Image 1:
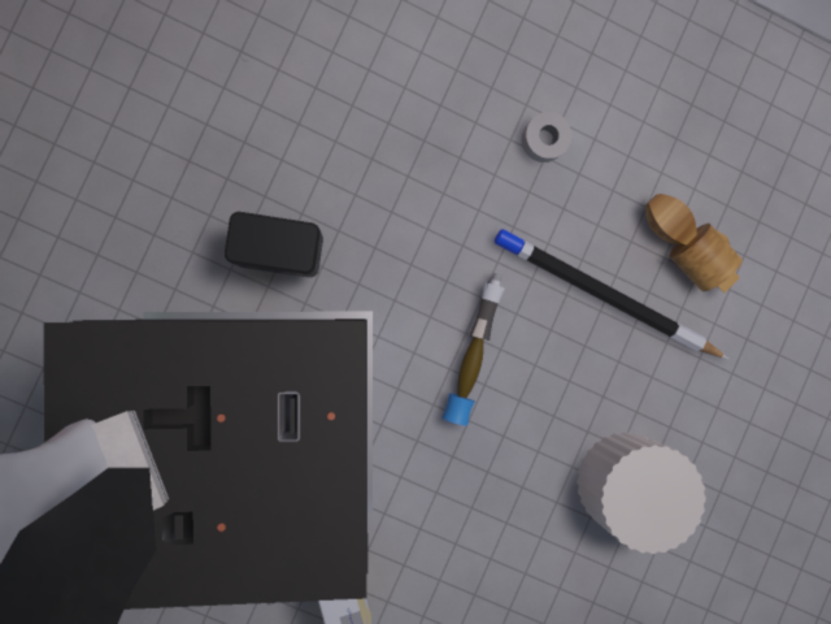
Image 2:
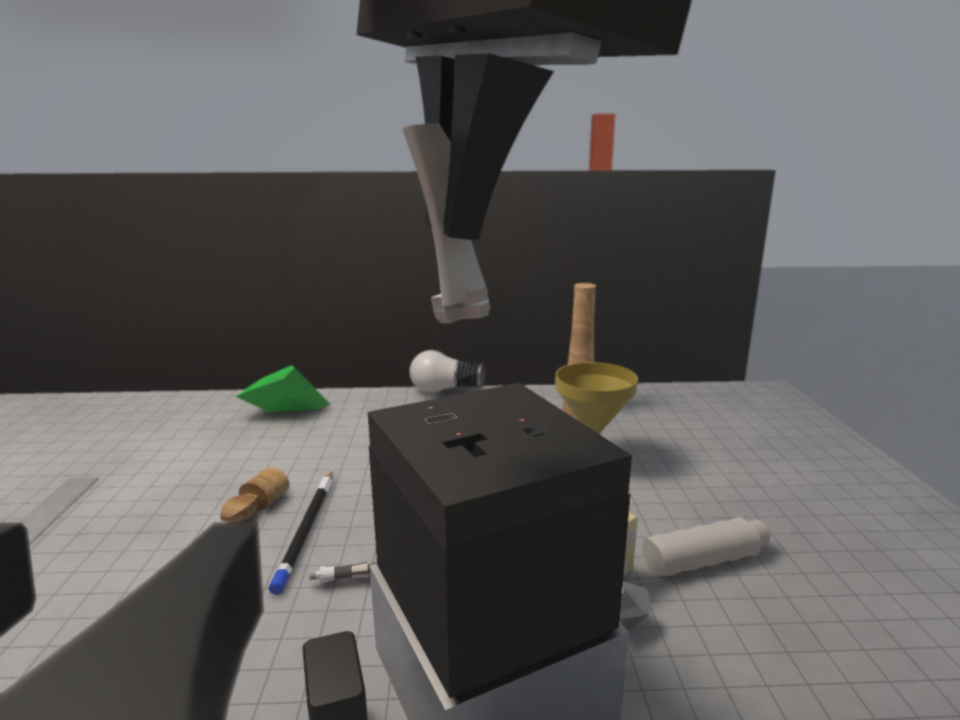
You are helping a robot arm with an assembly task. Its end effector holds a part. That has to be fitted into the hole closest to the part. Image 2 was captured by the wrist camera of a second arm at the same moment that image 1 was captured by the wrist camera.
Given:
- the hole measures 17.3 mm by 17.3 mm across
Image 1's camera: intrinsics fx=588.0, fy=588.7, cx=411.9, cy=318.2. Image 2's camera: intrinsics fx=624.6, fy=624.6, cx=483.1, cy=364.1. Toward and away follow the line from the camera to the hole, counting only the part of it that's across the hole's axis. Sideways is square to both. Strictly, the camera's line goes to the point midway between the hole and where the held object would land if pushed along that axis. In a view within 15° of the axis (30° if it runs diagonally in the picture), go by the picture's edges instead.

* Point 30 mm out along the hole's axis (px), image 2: (470, 373)
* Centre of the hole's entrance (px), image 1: (177, 418)
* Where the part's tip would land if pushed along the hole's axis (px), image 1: (187, 422)
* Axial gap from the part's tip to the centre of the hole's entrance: 51 mm
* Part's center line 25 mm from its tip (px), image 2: (454, 248)
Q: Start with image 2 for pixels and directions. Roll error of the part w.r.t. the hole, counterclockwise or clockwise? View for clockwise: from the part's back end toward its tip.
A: Counterclockwise
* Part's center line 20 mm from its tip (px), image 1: (75, 489)
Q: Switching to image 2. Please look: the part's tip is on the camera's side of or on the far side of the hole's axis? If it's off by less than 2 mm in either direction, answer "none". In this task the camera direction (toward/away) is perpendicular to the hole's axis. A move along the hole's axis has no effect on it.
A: Far side
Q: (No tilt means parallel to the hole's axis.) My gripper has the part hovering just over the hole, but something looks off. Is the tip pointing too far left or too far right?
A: Too far right.
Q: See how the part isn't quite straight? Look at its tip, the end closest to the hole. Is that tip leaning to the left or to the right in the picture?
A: Right
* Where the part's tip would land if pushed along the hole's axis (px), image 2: (471, 443)
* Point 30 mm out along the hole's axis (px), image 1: (134, 442)
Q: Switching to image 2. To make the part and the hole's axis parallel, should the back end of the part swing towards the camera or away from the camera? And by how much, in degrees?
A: 6 degrees towards
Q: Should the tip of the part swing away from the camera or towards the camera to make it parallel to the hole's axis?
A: Away
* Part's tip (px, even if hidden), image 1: (105, 473)
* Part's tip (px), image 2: (469, 317)
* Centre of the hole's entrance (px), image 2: (471, 446)
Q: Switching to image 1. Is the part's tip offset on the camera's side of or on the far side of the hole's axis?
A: Camera's side
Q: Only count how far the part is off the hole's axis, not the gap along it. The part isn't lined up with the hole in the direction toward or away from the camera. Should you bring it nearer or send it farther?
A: Farther
